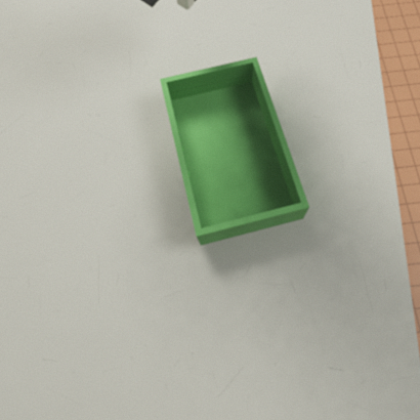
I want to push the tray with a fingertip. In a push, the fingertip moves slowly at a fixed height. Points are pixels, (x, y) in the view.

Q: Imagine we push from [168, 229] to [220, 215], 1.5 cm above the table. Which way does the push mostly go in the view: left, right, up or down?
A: right

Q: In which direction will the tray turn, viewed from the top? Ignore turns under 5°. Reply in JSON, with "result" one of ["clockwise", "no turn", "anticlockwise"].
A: {"result": "anticlockwise"}
